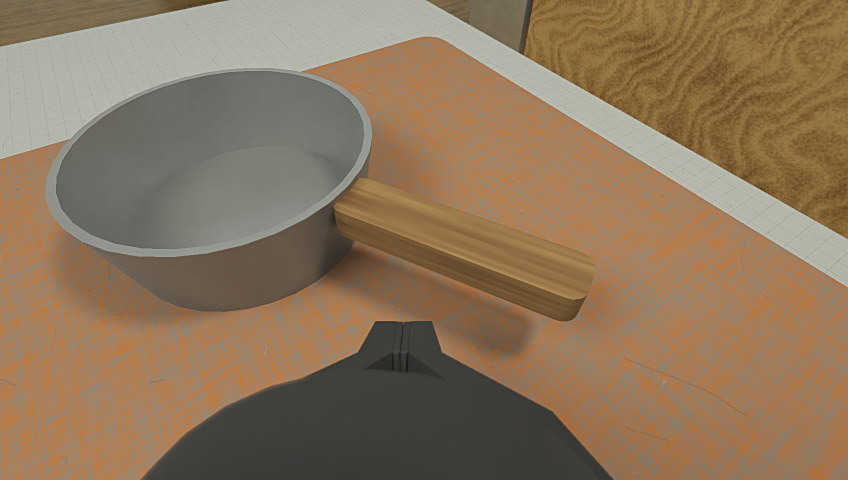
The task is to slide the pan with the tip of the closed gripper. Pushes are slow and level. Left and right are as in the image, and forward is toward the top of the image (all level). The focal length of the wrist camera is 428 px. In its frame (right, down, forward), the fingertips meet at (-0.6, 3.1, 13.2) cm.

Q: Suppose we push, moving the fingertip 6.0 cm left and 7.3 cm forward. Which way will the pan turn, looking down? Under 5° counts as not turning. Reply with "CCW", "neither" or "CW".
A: neither

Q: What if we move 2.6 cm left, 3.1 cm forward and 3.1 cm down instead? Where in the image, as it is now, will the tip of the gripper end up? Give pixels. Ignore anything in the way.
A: (345, 309)

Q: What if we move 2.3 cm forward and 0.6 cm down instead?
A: (406, 292)

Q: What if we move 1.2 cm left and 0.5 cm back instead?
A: (363, 357)

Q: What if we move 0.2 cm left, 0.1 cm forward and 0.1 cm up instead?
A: (395, 335)

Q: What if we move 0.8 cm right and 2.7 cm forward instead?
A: (428, 271)

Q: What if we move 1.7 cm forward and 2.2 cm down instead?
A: (406, 328)
